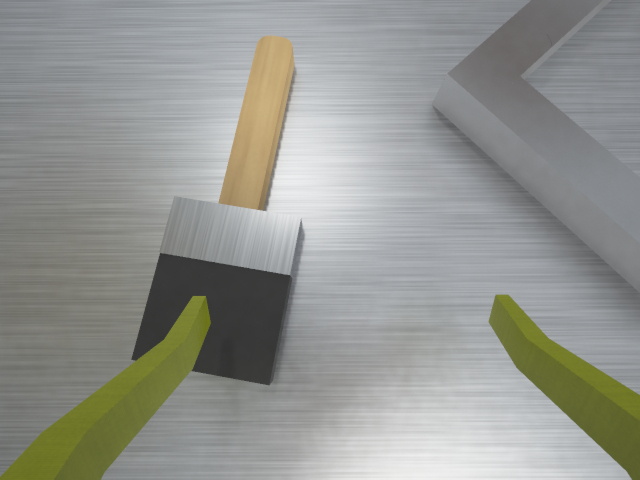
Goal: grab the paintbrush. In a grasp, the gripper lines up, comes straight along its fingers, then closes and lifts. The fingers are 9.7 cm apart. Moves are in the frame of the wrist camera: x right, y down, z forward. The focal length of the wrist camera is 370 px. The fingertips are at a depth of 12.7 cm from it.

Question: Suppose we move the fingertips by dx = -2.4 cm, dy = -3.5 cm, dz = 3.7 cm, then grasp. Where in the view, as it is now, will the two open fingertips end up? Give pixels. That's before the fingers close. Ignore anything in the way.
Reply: (178, 214) and (397, 213)

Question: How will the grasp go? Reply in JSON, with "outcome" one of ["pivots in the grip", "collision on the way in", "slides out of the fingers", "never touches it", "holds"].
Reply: {"outcome": "collision on the way in"}
